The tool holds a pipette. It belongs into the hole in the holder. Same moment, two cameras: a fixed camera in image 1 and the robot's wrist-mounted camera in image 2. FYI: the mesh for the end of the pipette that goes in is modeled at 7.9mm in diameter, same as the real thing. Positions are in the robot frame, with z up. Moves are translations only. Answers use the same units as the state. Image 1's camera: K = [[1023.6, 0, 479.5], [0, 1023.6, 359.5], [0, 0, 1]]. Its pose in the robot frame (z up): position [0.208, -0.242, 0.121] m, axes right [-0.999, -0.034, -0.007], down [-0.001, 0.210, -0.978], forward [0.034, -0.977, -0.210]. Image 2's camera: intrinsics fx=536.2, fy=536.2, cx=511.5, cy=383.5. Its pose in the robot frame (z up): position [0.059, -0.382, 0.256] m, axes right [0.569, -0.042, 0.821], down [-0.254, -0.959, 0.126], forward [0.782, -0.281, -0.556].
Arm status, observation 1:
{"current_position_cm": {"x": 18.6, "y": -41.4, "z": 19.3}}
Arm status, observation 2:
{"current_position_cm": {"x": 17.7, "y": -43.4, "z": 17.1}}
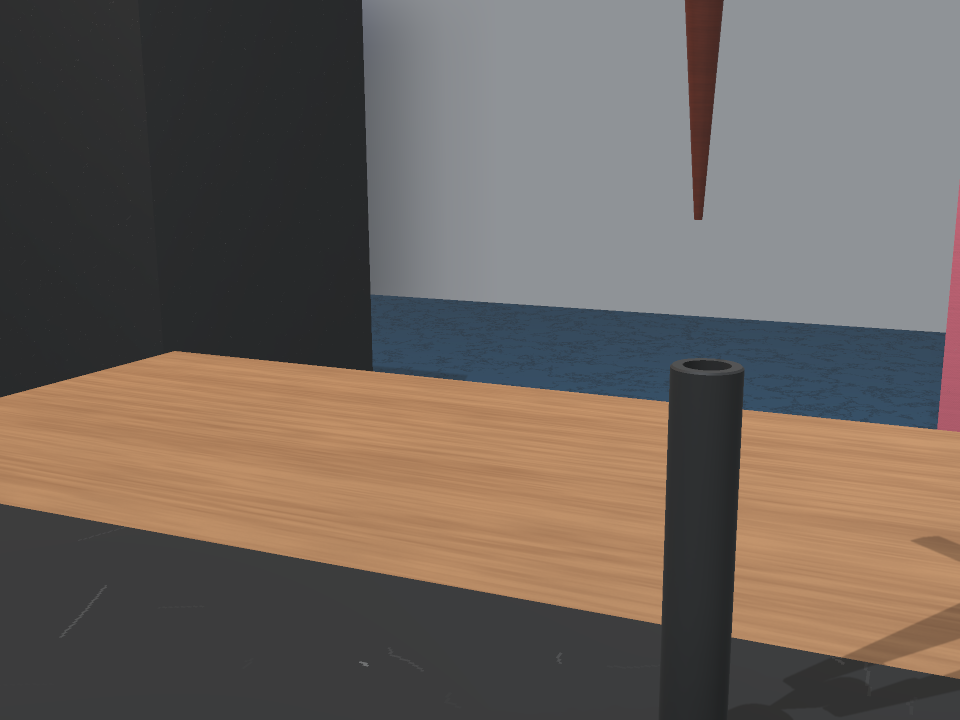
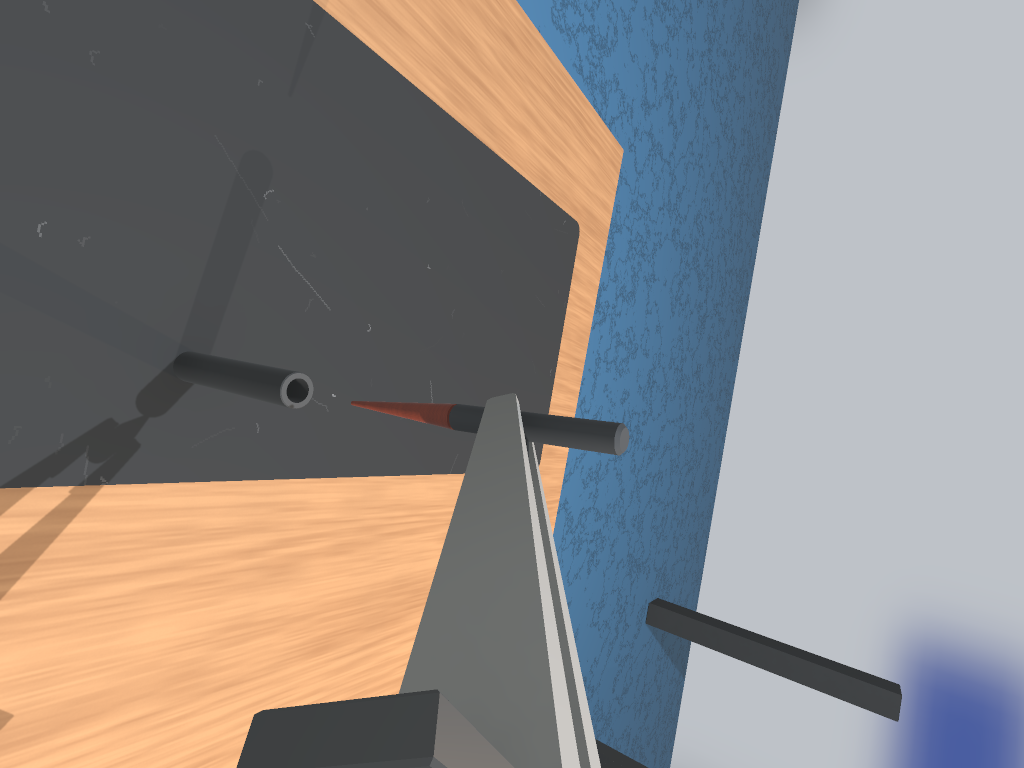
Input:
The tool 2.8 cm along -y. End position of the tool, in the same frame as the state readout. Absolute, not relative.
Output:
{"x": 17.7, "y": -46.2, "z": 17.1}
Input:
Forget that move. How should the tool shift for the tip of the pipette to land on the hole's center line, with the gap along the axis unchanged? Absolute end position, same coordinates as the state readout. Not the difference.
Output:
{"x": 17.4, "y": -43.3, "z": 17.1}
